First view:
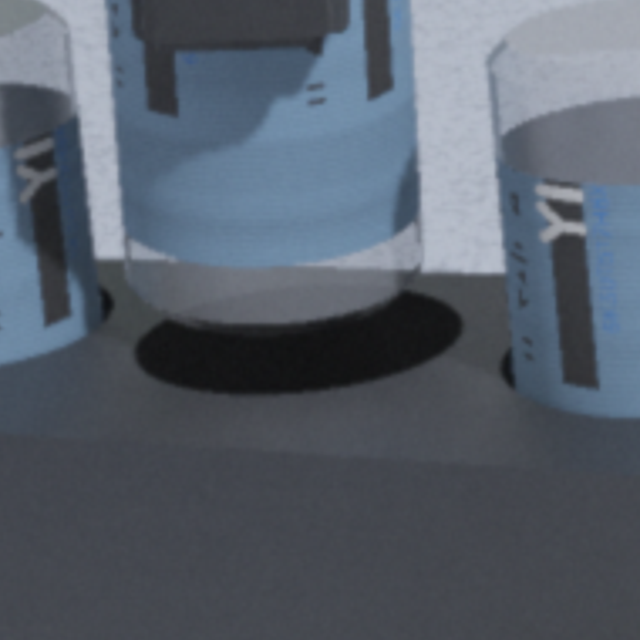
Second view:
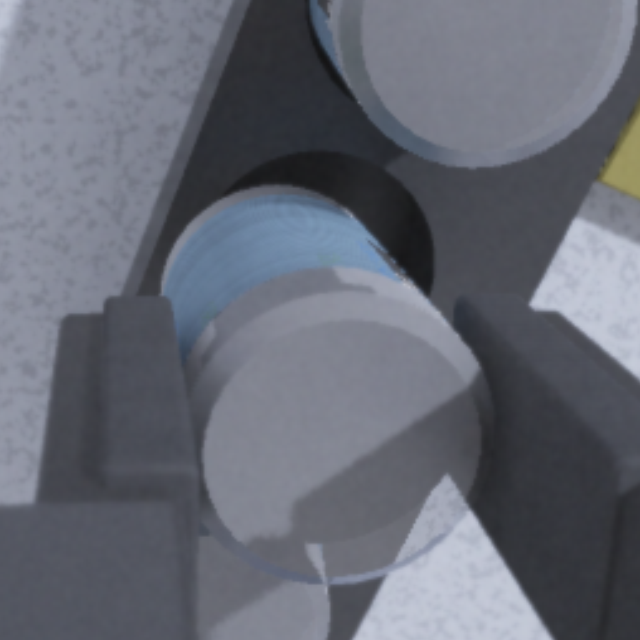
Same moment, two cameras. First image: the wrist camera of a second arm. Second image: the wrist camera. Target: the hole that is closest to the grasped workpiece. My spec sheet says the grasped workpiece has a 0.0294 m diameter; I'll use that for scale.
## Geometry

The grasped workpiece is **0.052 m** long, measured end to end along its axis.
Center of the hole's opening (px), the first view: (298, 337)
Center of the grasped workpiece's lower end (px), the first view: (275, 282)
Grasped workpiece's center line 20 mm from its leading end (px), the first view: (263, 91)
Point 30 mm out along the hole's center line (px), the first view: (266, 38)
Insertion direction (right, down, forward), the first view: [0.11, 0.98, 0.16]
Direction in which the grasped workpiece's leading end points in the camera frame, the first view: [0.07, 0.97, 0.24]
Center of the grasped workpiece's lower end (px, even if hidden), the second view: (270, 292)
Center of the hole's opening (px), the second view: (314, 269)
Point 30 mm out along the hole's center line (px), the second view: (334, 352)
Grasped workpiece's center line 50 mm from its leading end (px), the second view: (339, 446)
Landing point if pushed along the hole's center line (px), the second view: (269, 283)
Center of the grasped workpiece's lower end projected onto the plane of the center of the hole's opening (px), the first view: (279, 319)
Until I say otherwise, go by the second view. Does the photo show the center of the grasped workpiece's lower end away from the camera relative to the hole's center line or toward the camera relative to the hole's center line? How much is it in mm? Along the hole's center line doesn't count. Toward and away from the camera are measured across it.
Away, 1 mm
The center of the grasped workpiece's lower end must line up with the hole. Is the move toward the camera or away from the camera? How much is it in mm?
Toward, 1 mm
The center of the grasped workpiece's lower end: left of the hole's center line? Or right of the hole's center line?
Left
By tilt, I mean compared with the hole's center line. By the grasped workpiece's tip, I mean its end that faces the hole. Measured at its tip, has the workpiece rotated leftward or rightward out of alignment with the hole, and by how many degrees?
Leftward, 5°
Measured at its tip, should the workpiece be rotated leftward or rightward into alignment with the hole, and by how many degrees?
Rightward, 5°
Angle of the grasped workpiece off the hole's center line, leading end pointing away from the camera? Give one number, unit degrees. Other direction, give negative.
1
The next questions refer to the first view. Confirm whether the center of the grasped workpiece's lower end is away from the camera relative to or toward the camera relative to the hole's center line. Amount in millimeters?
Away, 6 mm
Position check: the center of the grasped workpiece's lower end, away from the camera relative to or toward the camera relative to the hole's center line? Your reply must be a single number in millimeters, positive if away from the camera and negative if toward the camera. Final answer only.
6
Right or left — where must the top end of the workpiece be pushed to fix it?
It must be pushed to the left.
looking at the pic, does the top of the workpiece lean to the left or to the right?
right
